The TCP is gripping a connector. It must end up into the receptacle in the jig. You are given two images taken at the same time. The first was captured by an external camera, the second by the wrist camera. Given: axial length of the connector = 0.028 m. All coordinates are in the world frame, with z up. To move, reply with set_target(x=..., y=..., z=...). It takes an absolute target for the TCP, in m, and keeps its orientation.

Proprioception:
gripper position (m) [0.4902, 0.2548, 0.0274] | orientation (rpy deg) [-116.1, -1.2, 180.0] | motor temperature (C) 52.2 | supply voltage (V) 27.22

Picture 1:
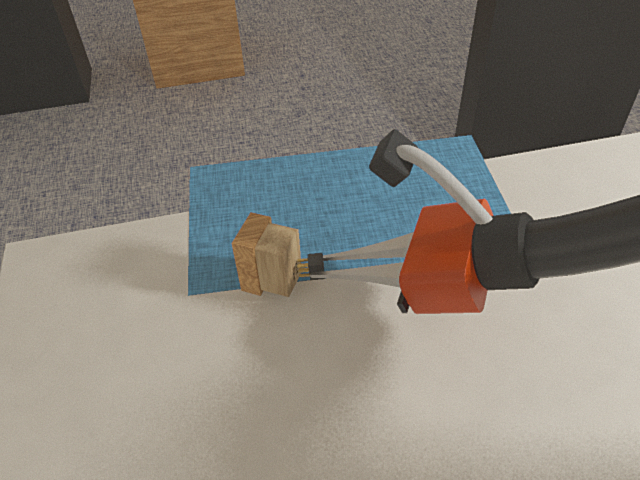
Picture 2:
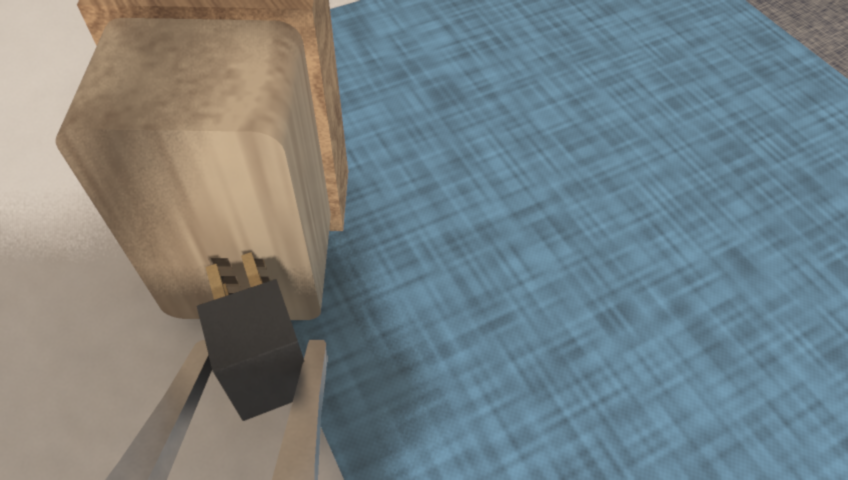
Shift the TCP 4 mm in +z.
set_target(x=0.4902, y=0.2548, z=0.0314)
